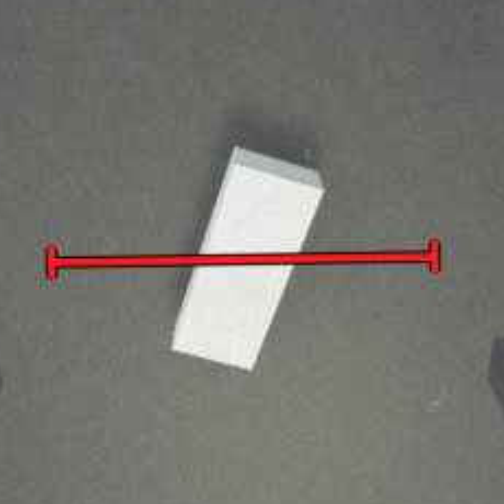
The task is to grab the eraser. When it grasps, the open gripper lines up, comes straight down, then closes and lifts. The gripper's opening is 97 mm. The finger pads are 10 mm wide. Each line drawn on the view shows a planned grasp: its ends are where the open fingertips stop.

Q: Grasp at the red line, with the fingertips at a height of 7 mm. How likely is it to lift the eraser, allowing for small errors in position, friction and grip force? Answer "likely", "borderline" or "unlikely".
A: likely
